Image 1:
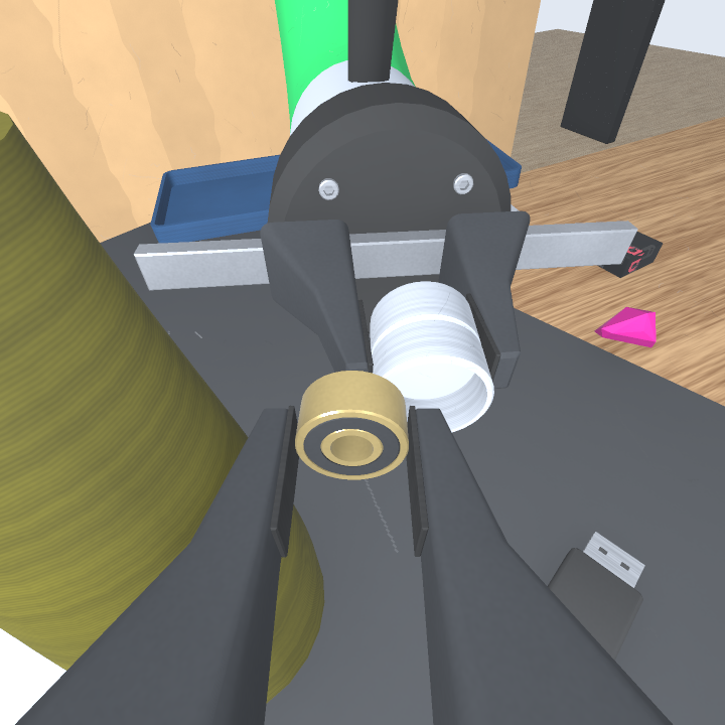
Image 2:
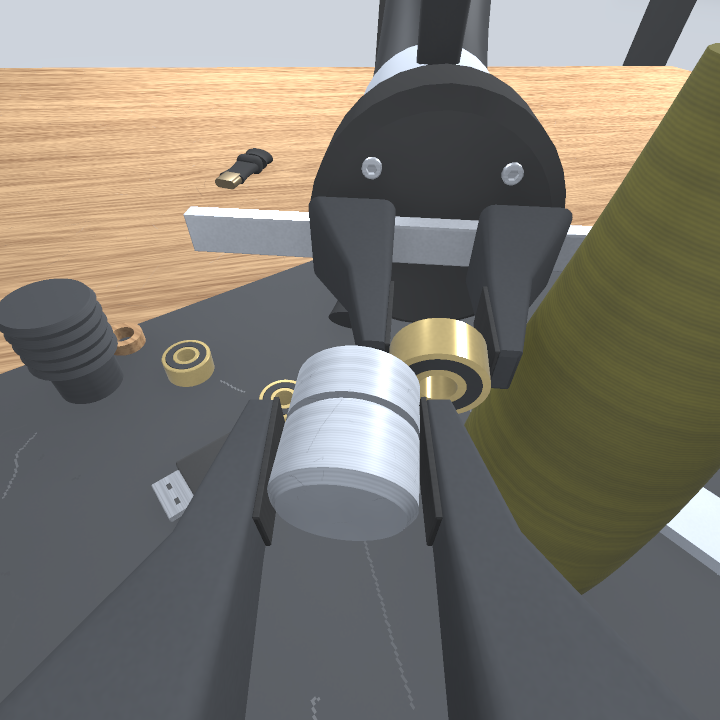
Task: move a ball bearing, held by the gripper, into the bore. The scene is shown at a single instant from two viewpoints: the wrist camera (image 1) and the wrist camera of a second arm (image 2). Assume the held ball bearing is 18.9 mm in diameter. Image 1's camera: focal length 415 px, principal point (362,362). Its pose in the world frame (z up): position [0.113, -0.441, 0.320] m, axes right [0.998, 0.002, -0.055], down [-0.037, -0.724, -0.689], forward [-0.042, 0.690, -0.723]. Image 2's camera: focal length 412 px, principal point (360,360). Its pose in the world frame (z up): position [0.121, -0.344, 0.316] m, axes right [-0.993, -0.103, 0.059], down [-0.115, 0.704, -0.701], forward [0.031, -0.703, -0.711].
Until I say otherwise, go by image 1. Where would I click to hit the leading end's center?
(353,408)
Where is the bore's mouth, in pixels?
(432,401)
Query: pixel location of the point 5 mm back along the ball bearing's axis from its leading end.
(352,430)
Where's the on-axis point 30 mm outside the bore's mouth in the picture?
(458,575)
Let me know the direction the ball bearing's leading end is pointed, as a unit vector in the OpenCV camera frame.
[0.01, -0.67, 0.75]
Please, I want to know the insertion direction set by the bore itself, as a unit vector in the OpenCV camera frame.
[0.00, -0.70, 0.71]
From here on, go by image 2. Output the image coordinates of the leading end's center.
(437,387)
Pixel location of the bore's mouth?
(358,387)
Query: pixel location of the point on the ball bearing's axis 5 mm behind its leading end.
(437,366)
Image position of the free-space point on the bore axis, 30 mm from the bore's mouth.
(372,287)
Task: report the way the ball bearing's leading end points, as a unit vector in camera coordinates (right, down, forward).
[-0.11, 0.76, -0.64]
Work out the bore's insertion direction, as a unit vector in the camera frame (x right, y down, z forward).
[-0.11, 0.73, -0.68]
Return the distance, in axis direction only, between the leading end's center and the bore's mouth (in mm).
1.6 mm
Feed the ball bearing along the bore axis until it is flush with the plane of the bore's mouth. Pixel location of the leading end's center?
(437,394)
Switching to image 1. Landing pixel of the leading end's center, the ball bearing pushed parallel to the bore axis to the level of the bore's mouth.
(353,401)
